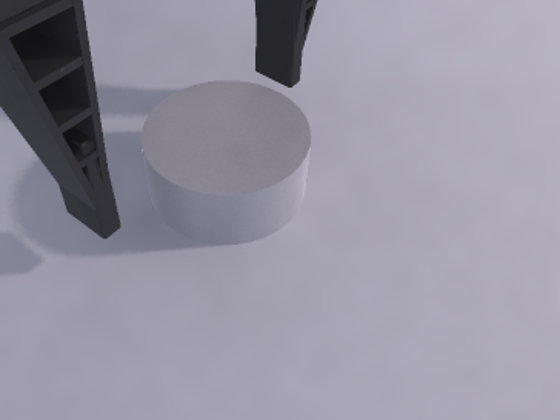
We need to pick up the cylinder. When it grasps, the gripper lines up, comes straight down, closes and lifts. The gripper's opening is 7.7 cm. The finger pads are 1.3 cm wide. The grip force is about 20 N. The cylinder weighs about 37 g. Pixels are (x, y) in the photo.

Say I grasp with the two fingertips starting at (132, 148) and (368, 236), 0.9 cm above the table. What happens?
It's held firmly, and lifts cleanly.
